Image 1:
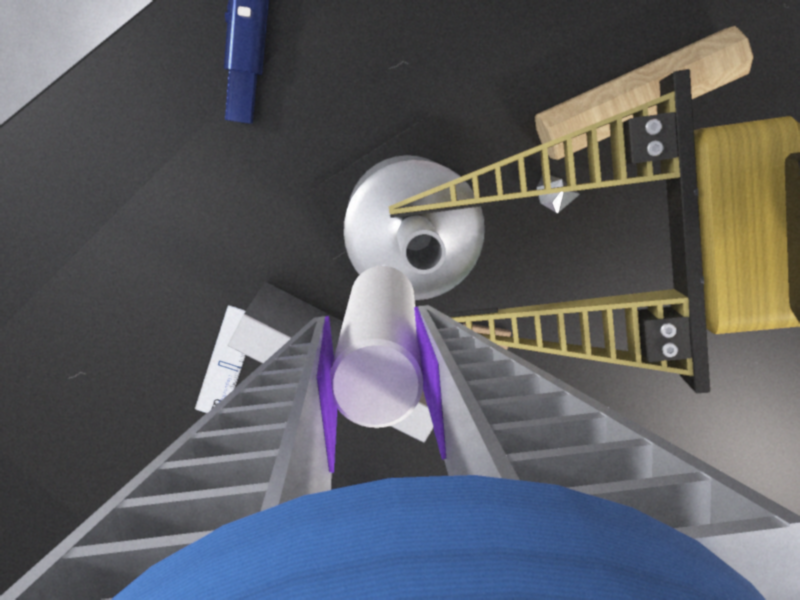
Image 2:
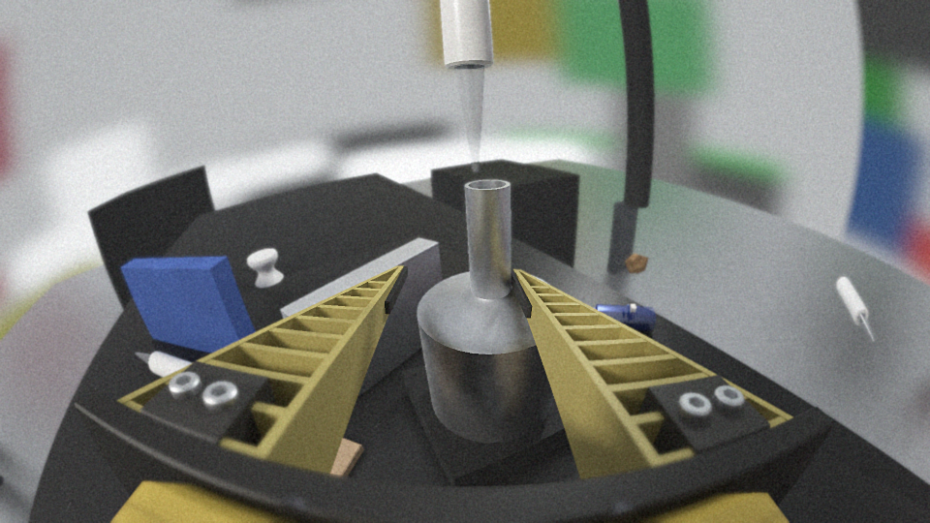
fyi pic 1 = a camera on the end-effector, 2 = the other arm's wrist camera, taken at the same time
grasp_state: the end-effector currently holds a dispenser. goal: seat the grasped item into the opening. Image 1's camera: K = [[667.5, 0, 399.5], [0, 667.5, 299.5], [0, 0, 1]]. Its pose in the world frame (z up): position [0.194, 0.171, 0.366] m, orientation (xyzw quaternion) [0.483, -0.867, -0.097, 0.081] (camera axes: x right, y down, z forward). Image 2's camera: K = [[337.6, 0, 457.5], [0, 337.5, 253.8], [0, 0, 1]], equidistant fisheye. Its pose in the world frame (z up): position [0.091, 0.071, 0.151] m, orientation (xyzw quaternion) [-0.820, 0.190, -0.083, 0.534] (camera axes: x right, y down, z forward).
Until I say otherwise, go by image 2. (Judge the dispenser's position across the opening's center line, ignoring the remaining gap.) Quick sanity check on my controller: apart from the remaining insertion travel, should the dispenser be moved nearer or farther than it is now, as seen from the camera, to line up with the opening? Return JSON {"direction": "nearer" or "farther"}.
{"direction": "nearer"}
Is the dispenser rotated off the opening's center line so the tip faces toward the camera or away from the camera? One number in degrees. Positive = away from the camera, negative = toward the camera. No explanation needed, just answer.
-2
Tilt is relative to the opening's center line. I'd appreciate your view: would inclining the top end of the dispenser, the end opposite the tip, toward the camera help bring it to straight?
Yes
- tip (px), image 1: [384, 267]
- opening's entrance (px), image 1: [423, 252]
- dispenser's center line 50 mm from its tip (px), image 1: [382, 301]
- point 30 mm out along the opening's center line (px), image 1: [431, 268]
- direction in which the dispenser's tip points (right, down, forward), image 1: [-0.01, -0.25, 0.97]
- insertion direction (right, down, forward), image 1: [-0.05, -0.25, 0.97]
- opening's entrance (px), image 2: [487, 184]
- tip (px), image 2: [476, 171]
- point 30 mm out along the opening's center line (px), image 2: [483, 100]
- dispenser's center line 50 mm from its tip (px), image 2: [468, 47]
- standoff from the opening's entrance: 0.20 cm
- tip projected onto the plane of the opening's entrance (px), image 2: [476, 176]
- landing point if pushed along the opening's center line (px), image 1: [384, 266]
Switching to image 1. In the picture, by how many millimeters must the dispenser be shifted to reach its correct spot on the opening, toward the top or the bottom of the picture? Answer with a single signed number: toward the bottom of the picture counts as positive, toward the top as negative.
-5.2 mm
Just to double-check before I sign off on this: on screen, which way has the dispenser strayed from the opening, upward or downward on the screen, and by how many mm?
Downward, 5.2 mm
